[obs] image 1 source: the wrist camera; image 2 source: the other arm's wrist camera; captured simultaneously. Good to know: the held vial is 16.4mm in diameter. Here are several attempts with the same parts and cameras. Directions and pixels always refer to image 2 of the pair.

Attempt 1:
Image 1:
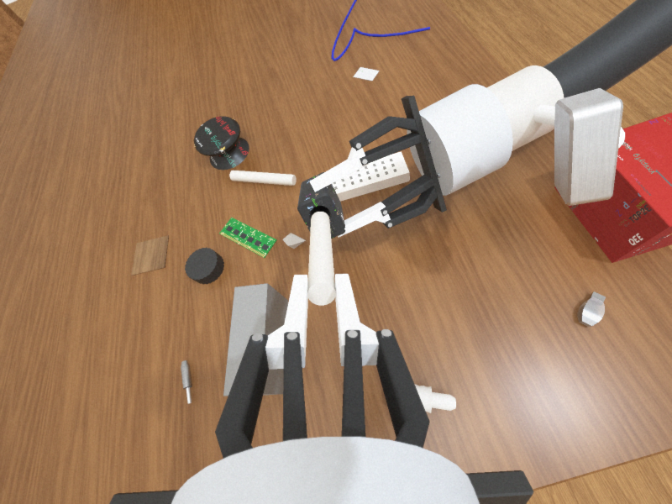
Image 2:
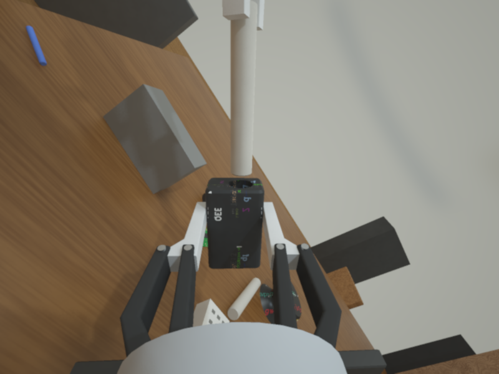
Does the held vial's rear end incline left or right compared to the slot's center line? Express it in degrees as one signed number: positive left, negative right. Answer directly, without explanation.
0

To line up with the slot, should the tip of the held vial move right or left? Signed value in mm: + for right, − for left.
0
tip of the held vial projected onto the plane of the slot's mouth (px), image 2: [240, 183]

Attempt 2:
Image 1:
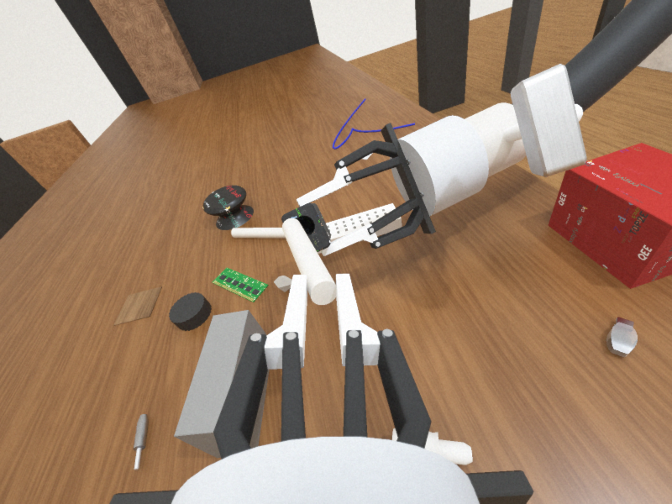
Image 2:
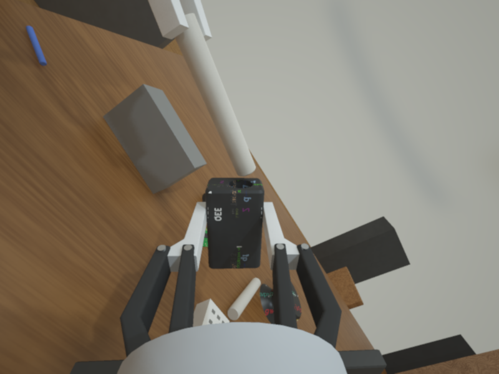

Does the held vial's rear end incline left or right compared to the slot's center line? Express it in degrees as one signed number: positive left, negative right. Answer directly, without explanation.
22

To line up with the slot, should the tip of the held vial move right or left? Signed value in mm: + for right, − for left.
-4
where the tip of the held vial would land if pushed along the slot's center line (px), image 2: [246, 179]
